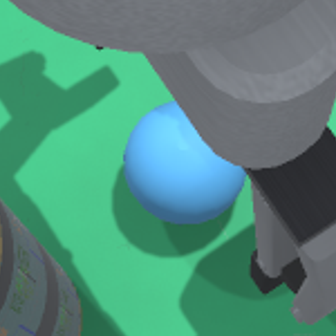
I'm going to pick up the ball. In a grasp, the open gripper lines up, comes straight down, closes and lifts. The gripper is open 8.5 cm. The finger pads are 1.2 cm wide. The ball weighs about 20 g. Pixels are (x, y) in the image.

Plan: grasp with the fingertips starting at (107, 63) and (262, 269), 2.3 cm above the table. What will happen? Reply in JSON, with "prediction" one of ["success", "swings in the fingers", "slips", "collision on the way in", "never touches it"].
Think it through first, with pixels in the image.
Way in: clear.
The fingers overlap it by 1.7 cm from their tips.
Width at the pads: 3.8 cm
Once gripped, the pads press on it about 10° from head-on.
Weight: about 20 g
Center of mass: (186, 162), 0.2 cm horizontally from the middle of where it's gripped
The pads can hold that.
Answer: {"prediction": "success"}
